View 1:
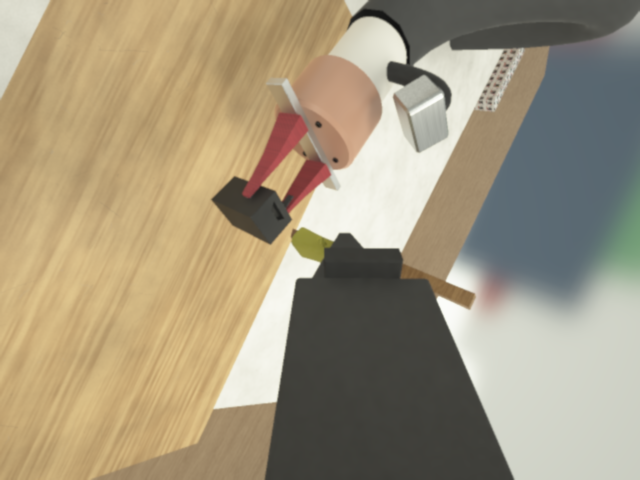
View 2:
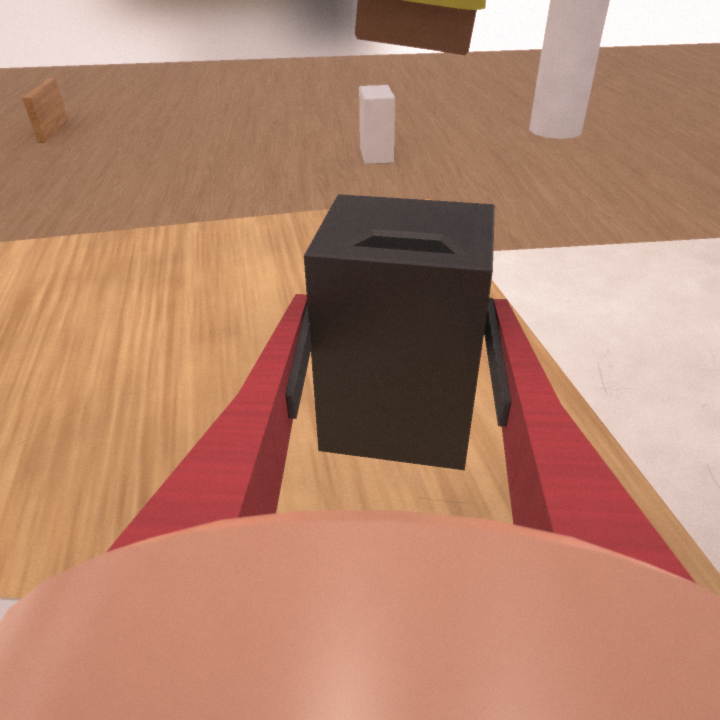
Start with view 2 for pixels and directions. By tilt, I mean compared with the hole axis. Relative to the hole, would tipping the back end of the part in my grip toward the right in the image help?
No
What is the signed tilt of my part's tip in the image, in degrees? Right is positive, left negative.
-7°
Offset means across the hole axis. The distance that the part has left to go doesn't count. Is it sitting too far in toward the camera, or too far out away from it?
Too far out away from it
